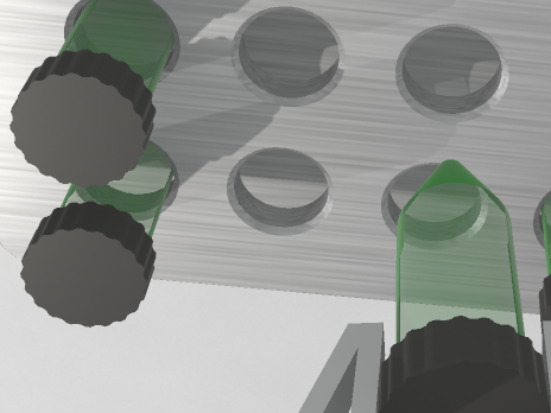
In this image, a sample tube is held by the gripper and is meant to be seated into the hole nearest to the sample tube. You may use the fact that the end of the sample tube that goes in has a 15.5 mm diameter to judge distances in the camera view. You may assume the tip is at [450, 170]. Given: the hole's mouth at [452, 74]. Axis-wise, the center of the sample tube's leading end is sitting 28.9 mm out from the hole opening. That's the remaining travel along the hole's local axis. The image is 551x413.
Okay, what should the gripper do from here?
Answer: It's lined up and straight, so push it straight in.

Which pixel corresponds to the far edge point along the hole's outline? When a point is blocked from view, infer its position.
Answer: [452, 117]

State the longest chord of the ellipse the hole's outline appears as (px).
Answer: 100 px

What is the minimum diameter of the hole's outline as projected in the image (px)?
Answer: 87 px

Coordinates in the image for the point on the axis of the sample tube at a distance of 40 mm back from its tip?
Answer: [461, 365]

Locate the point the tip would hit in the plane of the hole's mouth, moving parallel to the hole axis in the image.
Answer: [450, 72]
